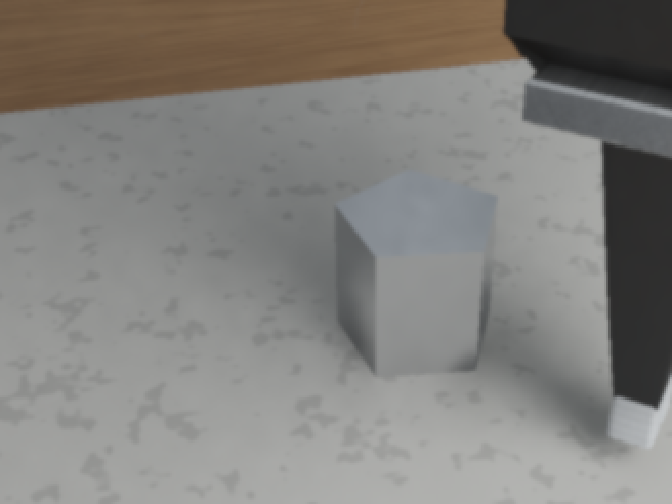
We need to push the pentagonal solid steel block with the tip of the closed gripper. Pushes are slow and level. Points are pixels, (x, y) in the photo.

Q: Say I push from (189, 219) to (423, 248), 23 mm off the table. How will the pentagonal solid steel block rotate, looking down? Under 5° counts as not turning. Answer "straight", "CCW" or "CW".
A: straight
